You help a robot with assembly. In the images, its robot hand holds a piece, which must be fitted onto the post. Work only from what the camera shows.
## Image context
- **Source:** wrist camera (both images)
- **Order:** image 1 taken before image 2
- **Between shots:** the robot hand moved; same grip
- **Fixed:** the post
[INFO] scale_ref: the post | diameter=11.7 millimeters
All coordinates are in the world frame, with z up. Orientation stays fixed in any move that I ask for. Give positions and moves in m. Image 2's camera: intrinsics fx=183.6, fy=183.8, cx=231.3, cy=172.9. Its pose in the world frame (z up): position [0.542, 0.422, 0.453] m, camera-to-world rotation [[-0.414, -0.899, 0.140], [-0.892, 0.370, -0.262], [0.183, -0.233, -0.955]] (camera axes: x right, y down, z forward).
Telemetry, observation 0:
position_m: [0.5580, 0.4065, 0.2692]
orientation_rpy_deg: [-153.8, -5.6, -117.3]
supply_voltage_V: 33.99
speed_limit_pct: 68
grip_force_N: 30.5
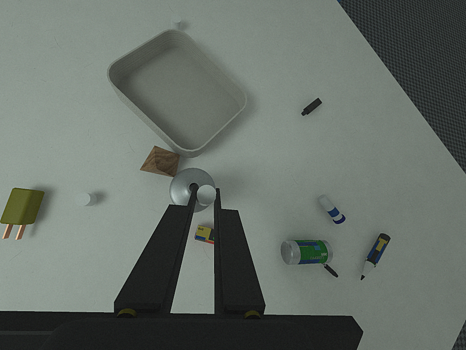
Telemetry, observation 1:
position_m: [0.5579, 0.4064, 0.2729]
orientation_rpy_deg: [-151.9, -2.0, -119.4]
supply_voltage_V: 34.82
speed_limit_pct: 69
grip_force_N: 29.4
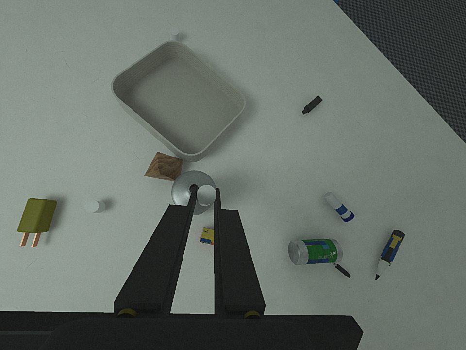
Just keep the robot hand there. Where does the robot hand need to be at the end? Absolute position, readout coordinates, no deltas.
[0.5579, 0.4064, 0.2729]
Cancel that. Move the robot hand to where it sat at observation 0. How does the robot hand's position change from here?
[0.0001, 0.0001, -0.0037]
